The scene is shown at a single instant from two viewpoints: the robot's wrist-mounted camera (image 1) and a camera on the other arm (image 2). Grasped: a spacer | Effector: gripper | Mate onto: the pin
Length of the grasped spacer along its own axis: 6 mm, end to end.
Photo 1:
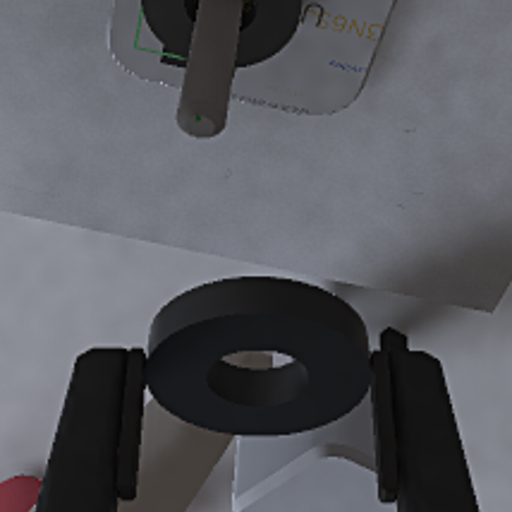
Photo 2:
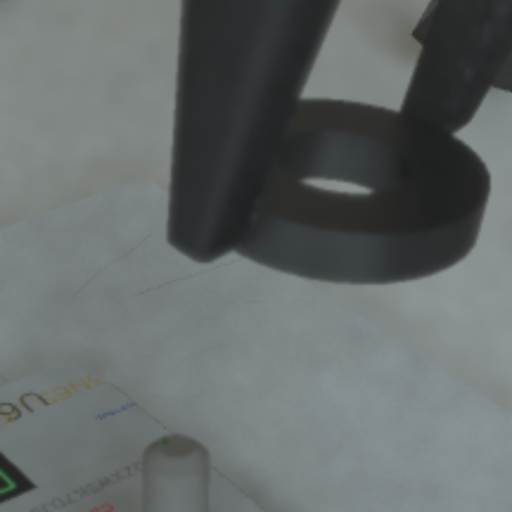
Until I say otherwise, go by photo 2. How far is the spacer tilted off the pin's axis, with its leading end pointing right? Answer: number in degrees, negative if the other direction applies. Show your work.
Leading end at (332, 210)
10 mm back along its center line: (349, 120)
If it were straight, that would be at (341, 120)
The difference has a component of 8.7 px right
At about 10.24 px/mm, that's 8.7 / 10.24 = 0.8 mm
Its back end leans asin(0.8 / 10) = 5° that way, so its leading end points left
=> -5
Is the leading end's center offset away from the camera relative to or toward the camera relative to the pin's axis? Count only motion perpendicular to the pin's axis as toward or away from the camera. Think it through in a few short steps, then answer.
Photo 2: leading end at (332, 210), pin at (176, 445)
Photo 1: leading end at (258, 341), pin at (199, 126)
Let g be the gap along the axis, d the offset away from photo 2's camera, and s the offset to the right in photo 2
s ≈ 15.5 mm
In photo 2 it looks 24.7 mm out along the axis: 0.79 g + 0.62 d - 0.04 s = 24.7
In photo 1 it looks 27.1 mm out along the axis: 0.68 g - 0.53 d + 0.51 s = 27.1
Solving: g = 30.1 mm, d = 2.4 mm
=> Away
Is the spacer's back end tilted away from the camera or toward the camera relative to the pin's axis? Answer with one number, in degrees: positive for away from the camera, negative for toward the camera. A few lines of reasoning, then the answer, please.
Leading end at (332, 210)
10 mm back along its center line: (349, 120)
If it were straight, that would be at (341, 120)
The difference has a component of 0.6 px away from the camera
At about 4.44 px/mm, that's 0.6 / 4.44 = 0.1 mm
Its back end leans asin(0.1 / 10) = 1° that way, so its leading end points toward the camera
=> 1
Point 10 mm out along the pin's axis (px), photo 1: (192, 172)
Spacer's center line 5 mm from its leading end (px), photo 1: (257, 375)
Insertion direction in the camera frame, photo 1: [0.07, -0.58, 0.81]
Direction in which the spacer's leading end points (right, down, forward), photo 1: [0.01, -0.63, 0.78]
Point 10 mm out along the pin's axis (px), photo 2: (177, 376)
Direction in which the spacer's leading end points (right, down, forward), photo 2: [-0.05, 0.77, 0.63]
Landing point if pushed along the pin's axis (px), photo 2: (310, 440)
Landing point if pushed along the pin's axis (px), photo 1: (270, 181)
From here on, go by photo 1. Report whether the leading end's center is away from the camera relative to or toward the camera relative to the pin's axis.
Away
